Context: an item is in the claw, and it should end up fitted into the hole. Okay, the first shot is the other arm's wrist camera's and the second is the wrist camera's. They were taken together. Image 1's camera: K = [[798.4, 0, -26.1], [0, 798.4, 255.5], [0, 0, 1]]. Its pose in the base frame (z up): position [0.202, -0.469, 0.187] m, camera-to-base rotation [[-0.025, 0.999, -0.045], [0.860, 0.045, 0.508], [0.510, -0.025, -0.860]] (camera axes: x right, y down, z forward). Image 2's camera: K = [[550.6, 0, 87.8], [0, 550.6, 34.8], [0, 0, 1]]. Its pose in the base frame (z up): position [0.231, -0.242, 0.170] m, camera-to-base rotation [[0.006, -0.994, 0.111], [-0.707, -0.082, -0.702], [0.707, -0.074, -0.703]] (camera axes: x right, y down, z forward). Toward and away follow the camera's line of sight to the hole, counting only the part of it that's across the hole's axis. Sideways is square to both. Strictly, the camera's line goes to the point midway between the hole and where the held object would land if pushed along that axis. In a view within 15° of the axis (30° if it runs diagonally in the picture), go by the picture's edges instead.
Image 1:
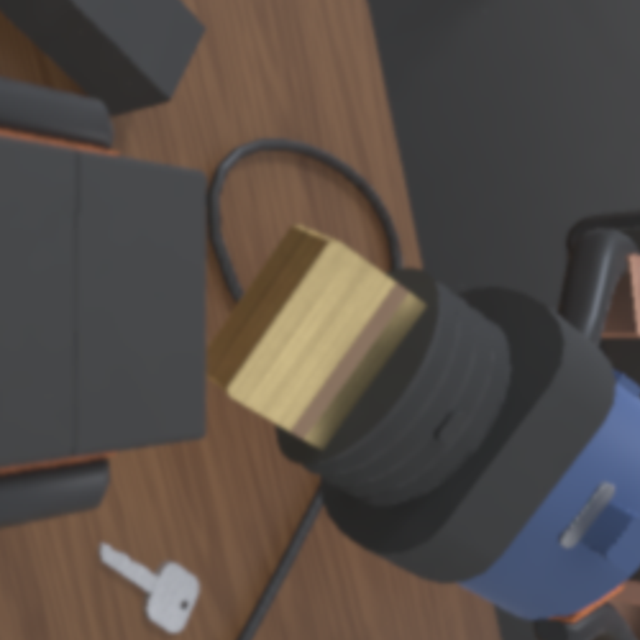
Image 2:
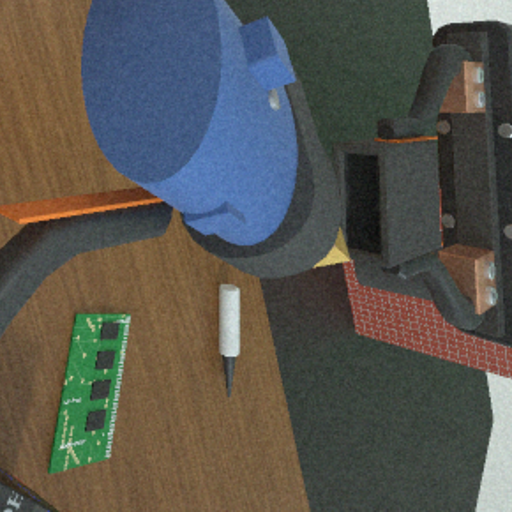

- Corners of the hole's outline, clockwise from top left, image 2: [342, 152], [375, 156], [379, 255], [345, 247]
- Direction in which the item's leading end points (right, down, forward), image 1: [-0.81, -0.46, -0.36]
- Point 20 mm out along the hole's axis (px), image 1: [253, 304]
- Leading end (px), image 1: [259, 305]
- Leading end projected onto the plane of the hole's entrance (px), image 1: [158, 303]
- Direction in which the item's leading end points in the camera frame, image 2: [0.57, 0.50, 0.65]
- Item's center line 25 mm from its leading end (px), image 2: [282, 177]
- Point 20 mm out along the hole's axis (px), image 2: [320, 211]
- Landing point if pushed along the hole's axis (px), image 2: [360, 202]
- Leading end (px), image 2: [317, 212]
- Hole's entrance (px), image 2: [360, 202]
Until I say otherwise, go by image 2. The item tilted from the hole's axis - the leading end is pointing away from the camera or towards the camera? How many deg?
21° away
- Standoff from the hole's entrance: 21.5 mm
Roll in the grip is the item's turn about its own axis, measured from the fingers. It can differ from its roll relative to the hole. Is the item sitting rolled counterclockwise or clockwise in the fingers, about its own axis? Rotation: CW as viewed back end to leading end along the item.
Counterclockwise
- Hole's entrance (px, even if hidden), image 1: [158, 302]
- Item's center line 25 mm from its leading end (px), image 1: [373, 379]
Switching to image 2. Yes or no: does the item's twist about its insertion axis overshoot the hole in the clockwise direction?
No
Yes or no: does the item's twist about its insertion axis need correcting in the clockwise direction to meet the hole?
Yes
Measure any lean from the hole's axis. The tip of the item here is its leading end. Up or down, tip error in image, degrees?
Down 19°
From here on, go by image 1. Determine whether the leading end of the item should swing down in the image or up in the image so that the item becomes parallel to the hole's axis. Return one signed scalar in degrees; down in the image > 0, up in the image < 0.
25
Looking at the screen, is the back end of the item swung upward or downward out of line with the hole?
downward
